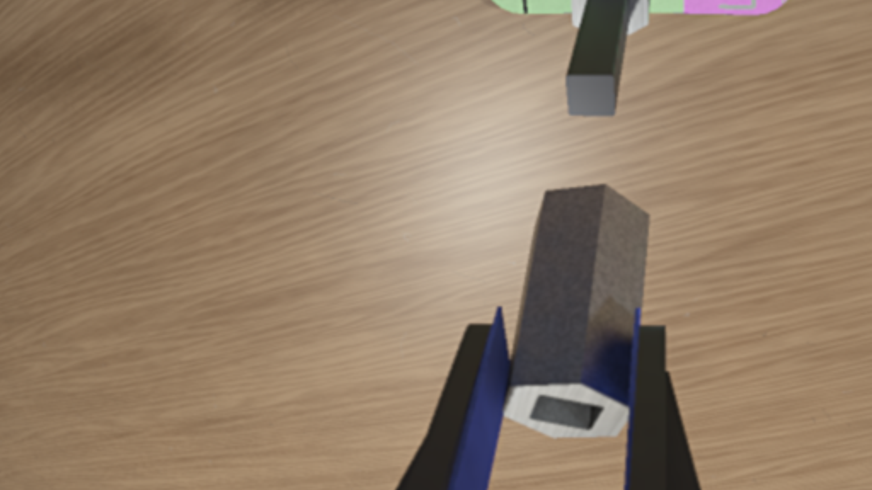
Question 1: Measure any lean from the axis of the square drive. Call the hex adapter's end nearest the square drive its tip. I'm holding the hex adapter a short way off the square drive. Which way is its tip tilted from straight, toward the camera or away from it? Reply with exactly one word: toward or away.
toward
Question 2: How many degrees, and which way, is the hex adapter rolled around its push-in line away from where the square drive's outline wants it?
18° clockwise.
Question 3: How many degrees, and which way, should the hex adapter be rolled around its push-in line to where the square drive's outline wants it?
18° counterclockwise.
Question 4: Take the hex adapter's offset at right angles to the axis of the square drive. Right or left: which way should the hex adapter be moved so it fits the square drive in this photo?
left
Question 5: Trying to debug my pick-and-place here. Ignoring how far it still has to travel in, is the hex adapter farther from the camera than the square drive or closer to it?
Farther
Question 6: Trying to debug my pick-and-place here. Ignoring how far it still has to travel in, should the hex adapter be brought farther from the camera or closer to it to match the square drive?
Closer
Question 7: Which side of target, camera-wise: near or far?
Far.
